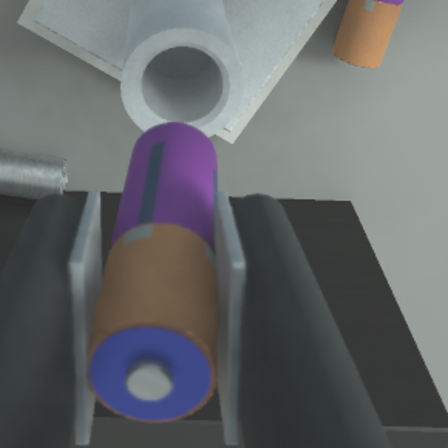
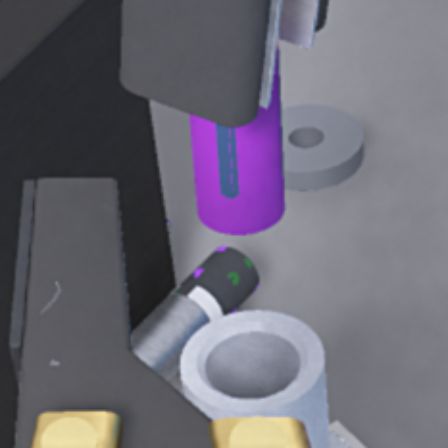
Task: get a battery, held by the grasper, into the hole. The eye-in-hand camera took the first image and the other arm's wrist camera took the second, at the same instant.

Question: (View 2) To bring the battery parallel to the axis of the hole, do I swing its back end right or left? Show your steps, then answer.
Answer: Tip at (241, 211)
10 mm back along its center line: (238, 159)
If it were straight, that would be at (236, 162)
The difference has a component of 2.3 px right
At about 6.34 px/mm, that's 2.3 / 6.34 = 0.4 mm
Its back end leans asin(0.4 / 10) = 2° that way, so its tip points left
Answer: left
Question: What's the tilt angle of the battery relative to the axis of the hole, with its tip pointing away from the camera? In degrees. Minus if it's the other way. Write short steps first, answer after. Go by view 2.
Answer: If it were straight, the battery would be seen about 51° from end-on
It's seen about 55° from end-on
Its back end leans 55 - 51 = 4° farther from the camera, so its tip points closer to the camera
Answer: -4
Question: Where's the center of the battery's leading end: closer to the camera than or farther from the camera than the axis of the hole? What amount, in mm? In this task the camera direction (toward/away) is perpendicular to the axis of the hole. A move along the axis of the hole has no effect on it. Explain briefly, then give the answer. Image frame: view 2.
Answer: View 2: tip at (241, 211), hole at (252, 359)
View 1: tip at (174, 160), hole at (182, 87)
Let g be the gap along the axis, d the offset away from view 2's camera, and s the offset to the right in view 2
s ≈ 0.8 mm
In view 2 it looks 24.2 mm out along the axis: 0.71 g + 0.7 d = 24.2
In view 1 it looks -2.2 mm across the axis (right is positive): -0.91 d - 0.41 s = -2.2
Solving: g = 32.1 mm, d = 2.1 mm
Answer: 2.1 mm farther
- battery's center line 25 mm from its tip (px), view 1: (164, 243)
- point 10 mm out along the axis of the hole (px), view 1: (183, 107)
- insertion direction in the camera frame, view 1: [0.00, -0.45, 0.89]
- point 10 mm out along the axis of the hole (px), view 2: (247, 317)
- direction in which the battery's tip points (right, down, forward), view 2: [0.05, 0.79, 0.61]
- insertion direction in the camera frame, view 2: [0.08, 0.75, 0.66]
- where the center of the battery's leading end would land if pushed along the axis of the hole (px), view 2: (255, 350)
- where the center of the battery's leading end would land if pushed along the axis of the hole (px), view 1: (171, 89)
